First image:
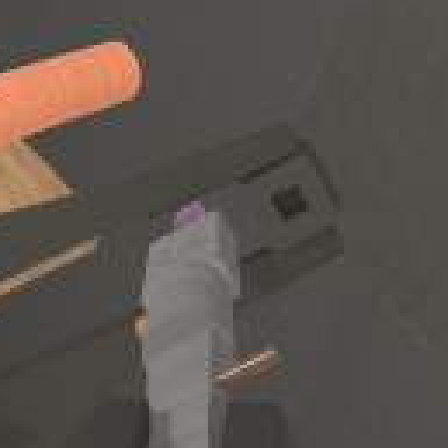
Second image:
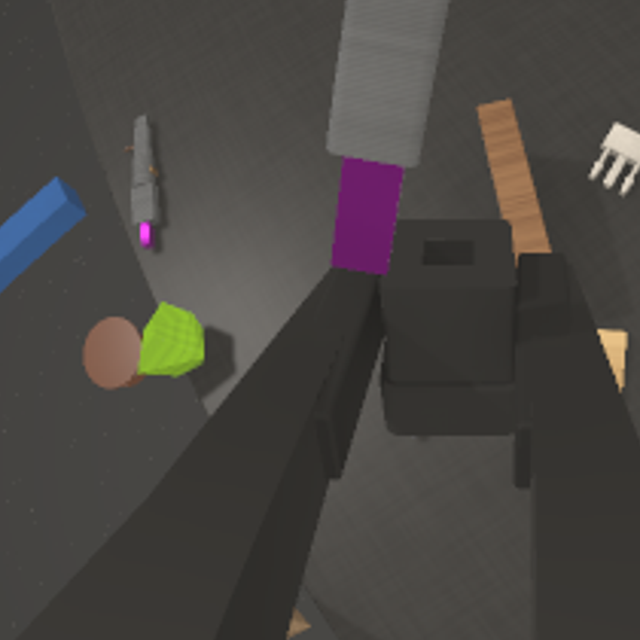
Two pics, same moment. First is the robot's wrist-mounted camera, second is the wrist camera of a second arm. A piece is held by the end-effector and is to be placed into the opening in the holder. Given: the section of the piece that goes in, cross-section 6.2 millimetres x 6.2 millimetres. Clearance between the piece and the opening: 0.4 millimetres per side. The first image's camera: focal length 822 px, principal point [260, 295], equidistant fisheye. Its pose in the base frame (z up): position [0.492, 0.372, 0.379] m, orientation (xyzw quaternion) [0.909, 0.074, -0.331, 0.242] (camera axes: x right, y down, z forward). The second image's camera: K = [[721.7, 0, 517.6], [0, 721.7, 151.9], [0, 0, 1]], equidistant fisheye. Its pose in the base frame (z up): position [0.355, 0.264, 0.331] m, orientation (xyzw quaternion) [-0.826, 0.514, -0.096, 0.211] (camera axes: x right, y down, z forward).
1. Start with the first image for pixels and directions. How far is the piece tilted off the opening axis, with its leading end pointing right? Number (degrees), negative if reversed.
-5.8

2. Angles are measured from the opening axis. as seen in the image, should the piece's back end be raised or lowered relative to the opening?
it should be raised.

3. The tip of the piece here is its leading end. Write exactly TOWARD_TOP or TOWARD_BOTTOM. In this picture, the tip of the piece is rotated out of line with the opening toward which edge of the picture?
TOWARD_TOP

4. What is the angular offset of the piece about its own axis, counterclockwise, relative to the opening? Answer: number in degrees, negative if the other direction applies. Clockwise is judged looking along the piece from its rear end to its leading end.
0.1

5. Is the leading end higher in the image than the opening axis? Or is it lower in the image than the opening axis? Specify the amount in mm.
1.5 mm lower

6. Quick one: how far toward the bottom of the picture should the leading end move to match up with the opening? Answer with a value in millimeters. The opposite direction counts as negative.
-1.5
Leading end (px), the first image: [193, 217]
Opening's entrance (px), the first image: [290, 203]
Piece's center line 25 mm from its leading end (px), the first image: [191, 260]
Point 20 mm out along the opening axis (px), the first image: [289, 218]
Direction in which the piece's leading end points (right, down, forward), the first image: [-0.06, -0.44, 0.90]
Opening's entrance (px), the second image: [449, 251]
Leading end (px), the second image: [362, 256]
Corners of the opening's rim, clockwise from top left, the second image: [425, 238], [473, 238], [474, 264], [423, 264]
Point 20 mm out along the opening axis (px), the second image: [445, 121]
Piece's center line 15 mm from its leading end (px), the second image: [379, 133]
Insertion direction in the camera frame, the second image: [-0.02, 0.91, 0.41]
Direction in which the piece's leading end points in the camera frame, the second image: [-0.21, 0.90, 0.38]
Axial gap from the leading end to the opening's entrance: 12.0 mm
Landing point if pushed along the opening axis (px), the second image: [371, 340]
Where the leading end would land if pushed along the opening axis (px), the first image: [199, 208]

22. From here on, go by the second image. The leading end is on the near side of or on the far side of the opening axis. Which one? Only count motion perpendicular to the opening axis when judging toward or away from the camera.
Near side

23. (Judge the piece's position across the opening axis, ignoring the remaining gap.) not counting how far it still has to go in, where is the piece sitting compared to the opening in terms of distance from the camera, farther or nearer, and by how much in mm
nearer, 19.3 mm

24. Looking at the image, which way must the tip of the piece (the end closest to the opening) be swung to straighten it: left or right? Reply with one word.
right
